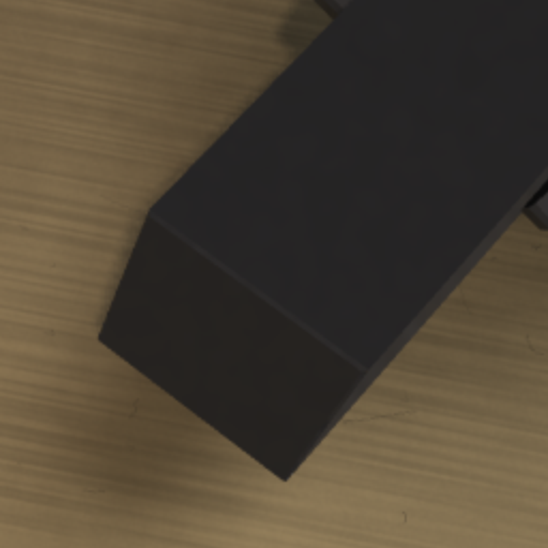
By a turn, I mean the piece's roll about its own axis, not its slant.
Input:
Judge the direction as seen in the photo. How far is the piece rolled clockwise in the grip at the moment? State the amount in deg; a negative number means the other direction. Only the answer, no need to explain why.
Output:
-16

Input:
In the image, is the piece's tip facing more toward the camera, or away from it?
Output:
toward
